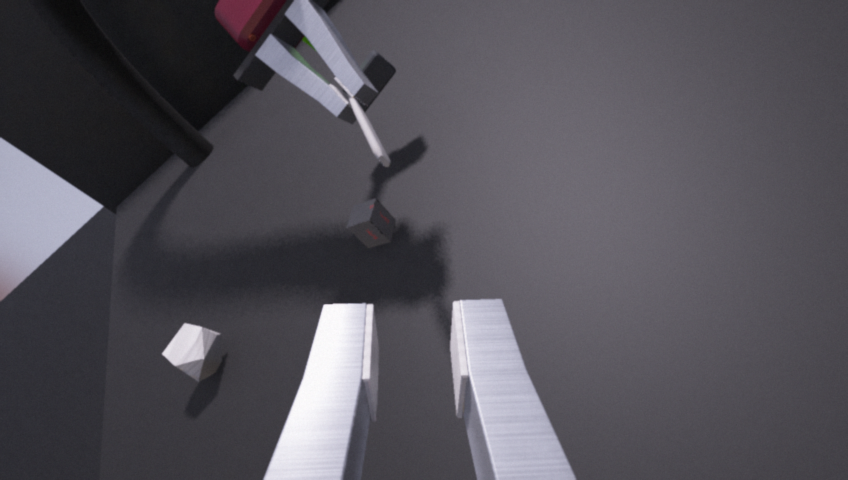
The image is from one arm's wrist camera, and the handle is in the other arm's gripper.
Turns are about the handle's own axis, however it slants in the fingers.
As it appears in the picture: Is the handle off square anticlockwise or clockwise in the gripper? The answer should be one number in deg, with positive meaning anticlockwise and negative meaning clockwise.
-13
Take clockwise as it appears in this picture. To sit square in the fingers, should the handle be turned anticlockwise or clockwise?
anticlockwise
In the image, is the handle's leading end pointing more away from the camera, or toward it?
toward
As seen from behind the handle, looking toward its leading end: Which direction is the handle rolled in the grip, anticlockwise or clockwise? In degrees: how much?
13° anticlockwise
